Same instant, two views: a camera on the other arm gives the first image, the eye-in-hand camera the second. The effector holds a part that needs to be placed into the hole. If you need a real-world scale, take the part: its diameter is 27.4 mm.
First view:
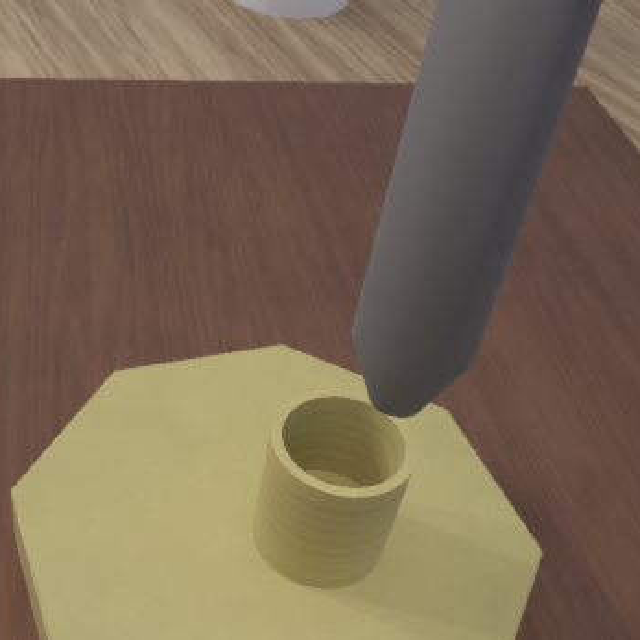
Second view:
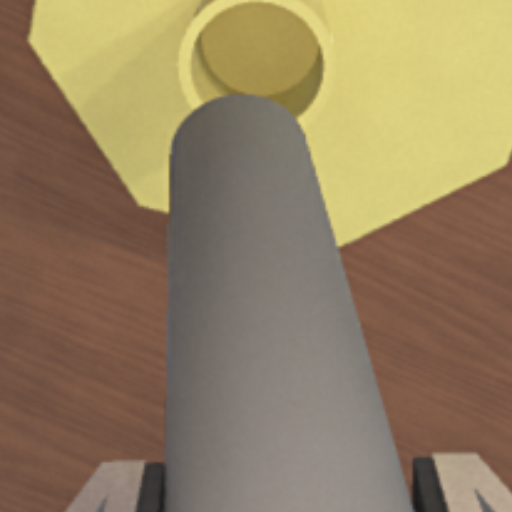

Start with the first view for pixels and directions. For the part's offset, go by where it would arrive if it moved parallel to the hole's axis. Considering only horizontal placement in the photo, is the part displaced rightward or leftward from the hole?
It's displaced rightward.

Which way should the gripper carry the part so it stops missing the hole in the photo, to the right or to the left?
It should carry it to the left.

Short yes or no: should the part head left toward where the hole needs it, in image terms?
Yes

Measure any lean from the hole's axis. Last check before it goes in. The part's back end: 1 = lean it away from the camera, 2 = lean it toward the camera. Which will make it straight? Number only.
2

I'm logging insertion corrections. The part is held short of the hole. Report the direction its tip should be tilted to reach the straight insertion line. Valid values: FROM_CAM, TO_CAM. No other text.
FROM_CAM

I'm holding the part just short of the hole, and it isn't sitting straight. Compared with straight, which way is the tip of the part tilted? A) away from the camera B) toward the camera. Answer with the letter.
B

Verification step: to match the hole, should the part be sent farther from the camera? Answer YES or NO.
NO

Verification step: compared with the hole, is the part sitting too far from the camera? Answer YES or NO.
YES

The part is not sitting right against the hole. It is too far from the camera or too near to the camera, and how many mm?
Too far from the camera, by 3.8 mm.
